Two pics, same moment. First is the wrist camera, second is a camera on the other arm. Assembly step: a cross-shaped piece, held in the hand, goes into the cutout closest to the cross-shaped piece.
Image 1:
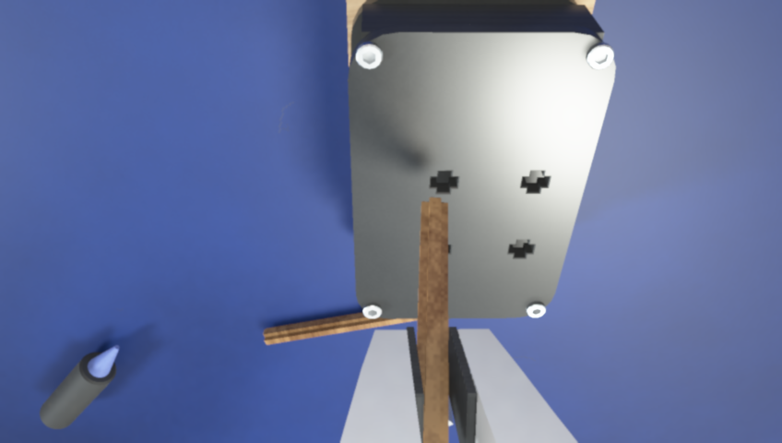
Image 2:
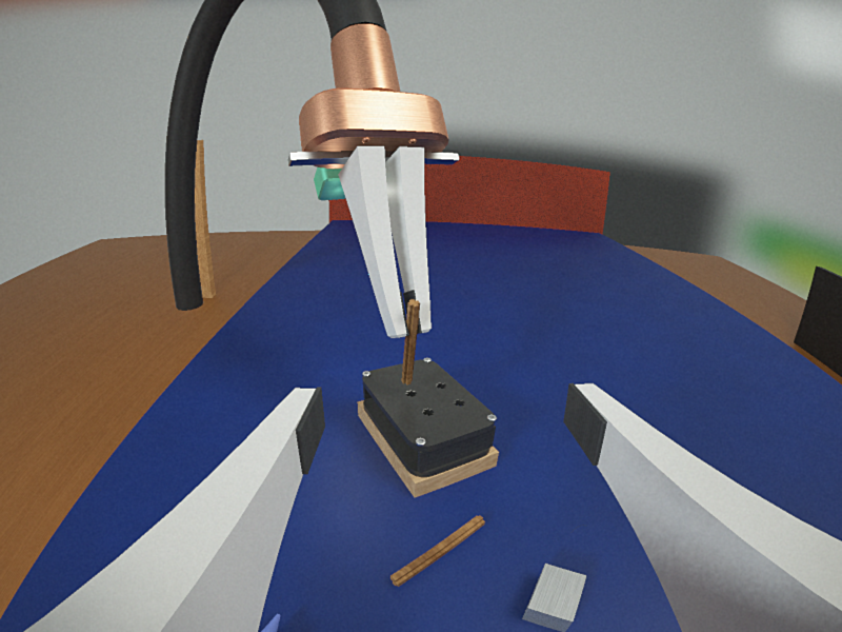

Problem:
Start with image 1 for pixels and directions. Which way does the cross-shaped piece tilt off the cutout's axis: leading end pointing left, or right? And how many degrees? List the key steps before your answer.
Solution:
Leading end at [434, 204]
50 mm back along its center line: [431, 383]
If it were straight, that would be at [453, 355]
The difference has a component of 26.2 px left
At about 4.66 px/mm, that's 26.2 / 4.66 = 5.6 mm
Its back end leans asin(5.6 / 50) = 6° that way, so its leading end points right
Answer: right, 6 deg
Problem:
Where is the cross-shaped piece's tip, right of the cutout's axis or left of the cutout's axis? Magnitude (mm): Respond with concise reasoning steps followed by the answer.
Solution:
Leading end at [434, 204], cutout at [444, 182]
Gap along the axis ≈ 11.0 mm
Pushed straight in, it lands at [431, 180]
Its miss has a component of 12.3 px left
Scale that way ≈ 3.52 px/mm
Offset = 12.3 / 3.52 = 3.5 mm
Answer: left, 3.5 mm
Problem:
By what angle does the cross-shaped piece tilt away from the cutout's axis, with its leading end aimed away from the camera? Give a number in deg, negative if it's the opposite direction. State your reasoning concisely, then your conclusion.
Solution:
Leading end at [434, 204]
50 mm back along its center line: [431, 383]
If it were straight, that would be at [453, 355]
The difference has a component of 31.9 px farther from the camera
At about 2.79 px/mm, that's 31.9 / 2.79 = 11.4 mm
Its back end leans asin(11.4 / 50) = 13° that way, so its leading end points closer to the camera
Answer: -13
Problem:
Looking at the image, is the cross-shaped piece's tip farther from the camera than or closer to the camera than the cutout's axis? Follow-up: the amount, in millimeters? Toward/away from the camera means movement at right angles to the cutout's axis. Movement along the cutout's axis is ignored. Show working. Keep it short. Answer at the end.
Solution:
Image 1: leading end at [434, 204], cutout at [444, 182]
Image 2: leading end at [406, 381], cutout at [411, 393]
Let g be the gap along the axis, d the offset away from image 1's camera, and s the offset to the right in image 1
s ≈ -3.5 mm
In image 1 it looks 5.4 mm out along the axis: 0.6 g + 0.8 d + 0.01 s = 5.4
In image 2 it looks 8.7 mm out along the axis: 0.83 g - 0.44 d + 0.34 s = 8.7
Solving: g = 11.1 mm, d = -1.5 mm
Answer: closer, 1.5 mm
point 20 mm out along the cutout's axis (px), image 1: [451, 228]
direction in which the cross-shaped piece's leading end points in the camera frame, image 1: [0.05, -0.81, 0.58]
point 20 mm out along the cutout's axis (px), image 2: [412, 370]
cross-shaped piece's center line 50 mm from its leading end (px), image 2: [411, 329]
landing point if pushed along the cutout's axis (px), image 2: [406, 394]
